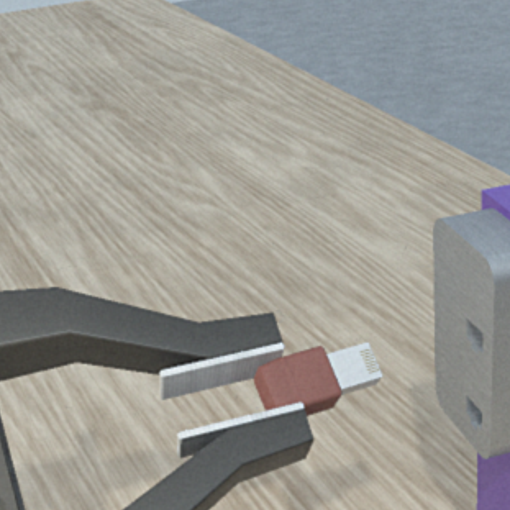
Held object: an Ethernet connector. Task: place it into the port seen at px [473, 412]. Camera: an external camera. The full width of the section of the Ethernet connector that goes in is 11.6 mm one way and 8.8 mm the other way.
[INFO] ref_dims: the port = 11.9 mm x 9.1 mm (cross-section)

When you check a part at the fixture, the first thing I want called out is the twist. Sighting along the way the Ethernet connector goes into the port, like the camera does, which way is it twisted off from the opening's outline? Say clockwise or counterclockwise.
clockwise
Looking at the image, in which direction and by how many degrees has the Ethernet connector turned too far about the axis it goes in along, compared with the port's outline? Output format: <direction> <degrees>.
clockwise 40.7
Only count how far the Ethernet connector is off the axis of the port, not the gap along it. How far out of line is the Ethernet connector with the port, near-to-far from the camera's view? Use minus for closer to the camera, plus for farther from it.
-14.9 mm
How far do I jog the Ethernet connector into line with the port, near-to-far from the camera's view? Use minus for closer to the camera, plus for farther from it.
+14.9 mm
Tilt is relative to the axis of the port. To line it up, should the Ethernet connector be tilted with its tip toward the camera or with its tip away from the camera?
Tilt it 5.3° with its tip toward the camera.
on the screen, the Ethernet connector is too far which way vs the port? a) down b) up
b
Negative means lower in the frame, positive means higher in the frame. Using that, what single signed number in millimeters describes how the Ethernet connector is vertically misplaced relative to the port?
+22.5 mm
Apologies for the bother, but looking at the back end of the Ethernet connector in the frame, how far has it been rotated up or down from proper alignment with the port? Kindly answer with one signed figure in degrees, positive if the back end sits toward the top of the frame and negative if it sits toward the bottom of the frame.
-3.6°
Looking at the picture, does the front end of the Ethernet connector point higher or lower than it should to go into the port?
higher
